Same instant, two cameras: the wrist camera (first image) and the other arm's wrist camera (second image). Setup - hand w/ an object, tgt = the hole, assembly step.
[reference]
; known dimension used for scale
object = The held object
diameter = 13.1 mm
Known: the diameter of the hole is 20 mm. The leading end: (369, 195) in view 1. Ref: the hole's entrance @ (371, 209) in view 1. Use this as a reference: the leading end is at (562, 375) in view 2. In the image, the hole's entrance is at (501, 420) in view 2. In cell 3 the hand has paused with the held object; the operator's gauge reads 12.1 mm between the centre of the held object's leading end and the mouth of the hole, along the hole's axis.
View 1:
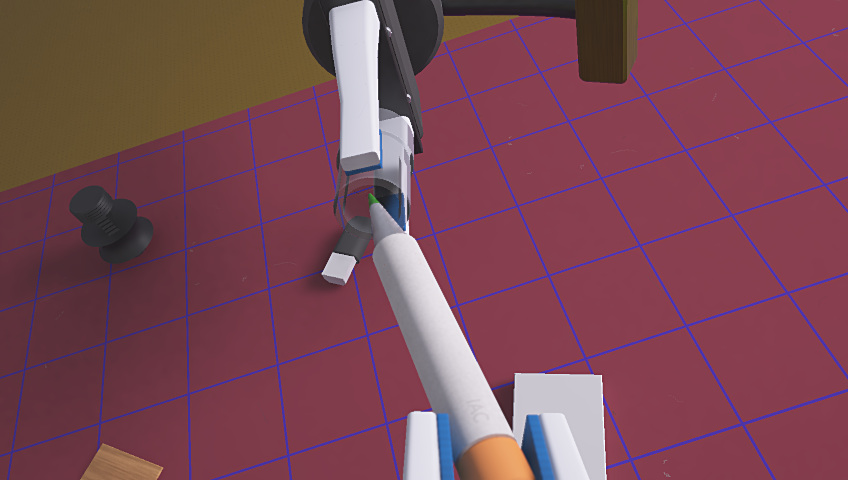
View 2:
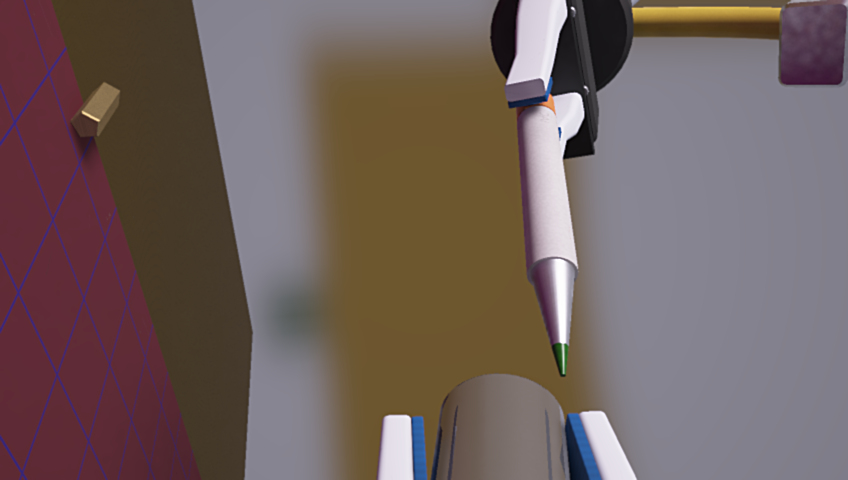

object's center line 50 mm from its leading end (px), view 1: (415, 296)
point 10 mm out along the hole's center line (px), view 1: (370, 226)
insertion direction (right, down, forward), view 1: [-0.02, -0.60, 0.80]
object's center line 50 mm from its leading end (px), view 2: (547, 223)
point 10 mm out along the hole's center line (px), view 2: (502, 388)
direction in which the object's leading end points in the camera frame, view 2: [-0.06, 0.70, -0.71]
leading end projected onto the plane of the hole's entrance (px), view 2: (566, 413)
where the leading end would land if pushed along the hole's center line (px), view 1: (371, 175)
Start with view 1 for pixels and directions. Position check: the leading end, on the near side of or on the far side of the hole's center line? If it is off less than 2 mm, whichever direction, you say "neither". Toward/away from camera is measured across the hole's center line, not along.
near side
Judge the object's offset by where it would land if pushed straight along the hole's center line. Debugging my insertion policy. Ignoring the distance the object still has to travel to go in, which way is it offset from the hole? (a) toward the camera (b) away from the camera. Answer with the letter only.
a
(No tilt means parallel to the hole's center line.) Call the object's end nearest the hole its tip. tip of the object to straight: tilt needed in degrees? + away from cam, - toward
-2°
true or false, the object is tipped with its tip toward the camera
false
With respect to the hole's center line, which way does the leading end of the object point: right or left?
left
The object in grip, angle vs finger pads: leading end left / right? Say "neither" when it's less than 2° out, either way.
left
